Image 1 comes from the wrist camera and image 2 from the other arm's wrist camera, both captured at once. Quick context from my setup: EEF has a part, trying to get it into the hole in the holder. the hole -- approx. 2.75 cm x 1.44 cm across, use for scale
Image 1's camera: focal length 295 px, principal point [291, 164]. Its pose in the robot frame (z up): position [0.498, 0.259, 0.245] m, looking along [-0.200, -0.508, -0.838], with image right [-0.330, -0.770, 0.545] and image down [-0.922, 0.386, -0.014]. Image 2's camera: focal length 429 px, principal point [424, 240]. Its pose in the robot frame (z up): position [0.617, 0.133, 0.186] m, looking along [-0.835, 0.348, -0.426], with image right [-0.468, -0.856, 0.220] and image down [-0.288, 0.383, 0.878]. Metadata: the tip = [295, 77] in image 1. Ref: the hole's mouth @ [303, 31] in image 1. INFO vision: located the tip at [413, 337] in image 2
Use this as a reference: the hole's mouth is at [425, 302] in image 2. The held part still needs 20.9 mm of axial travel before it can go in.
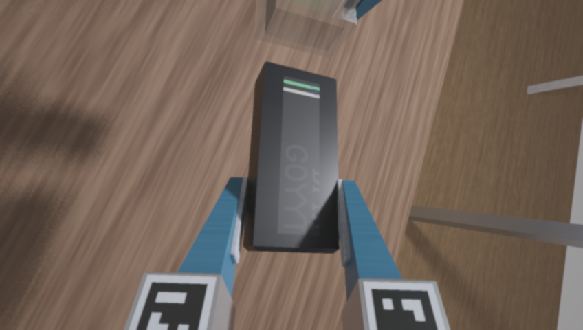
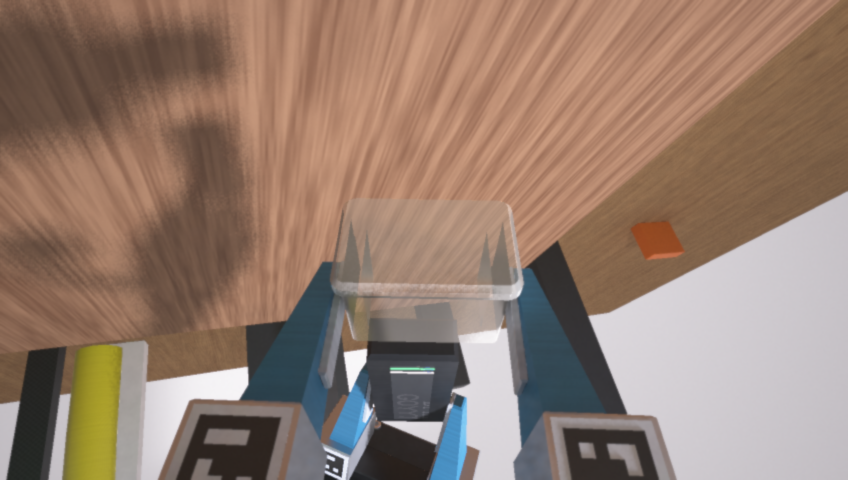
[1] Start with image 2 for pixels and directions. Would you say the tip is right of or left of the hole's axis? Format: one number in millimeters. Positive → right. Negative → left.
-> -3.2
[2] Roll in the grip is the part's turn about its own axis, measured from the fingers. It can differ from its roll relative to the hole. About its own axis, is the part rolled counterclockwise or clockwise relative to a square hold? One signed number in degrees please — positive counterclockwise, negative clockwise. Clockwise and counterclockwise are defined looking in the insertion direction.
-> -21
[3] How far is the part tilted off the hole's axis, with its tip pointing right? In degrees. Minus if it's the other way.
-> 1
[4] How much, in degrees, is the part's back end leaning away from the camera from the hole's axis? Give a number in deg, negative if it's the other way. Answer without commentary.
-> 0
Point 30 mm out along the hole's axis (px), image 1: [303, 100]
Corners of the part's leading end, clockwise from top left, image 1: [268, 61], [331, 77], [318, 91], [259, 78]
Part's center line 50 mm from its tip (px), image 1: [291, 215]
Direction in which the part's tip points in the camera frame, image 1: [0.03, -0.96, 0.29]
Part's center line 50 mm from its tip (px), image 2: [411, 395]
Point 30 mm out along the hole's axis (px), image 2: [423, 352]
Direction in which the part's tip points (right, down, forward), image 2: [0.03, -0.63, -0.78]
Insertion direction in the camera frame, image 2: [0.02, -0.63, -0.78]
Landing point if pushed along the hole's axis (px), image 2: [412, 300]
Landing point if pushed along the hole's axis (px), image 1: [295, 30]
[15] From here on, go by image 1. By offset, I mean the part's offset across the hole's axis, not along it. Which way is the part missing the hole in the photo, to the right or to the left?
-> It's missing it to the left.
